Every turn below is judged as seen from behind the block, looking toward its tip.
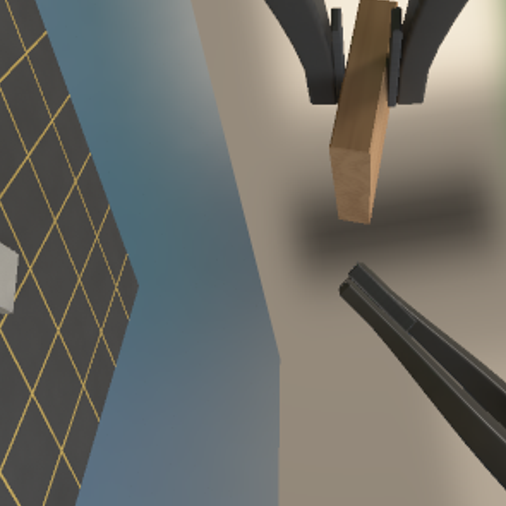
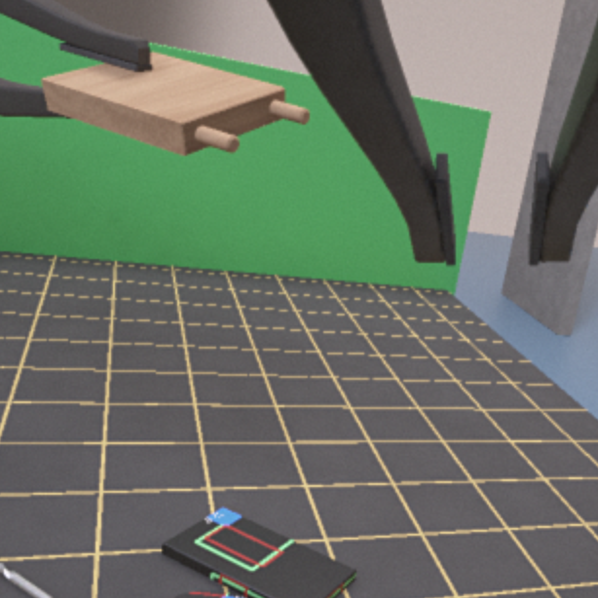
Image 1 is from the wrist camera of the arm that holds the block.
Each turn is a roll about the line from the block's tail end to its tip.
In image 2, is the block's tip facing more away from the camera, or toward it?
Toward

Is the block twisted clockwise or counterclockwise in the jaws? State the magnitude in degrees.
9.8° clockwise

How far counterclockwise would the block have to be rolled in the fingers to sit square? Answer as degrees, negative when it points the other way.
+9.8
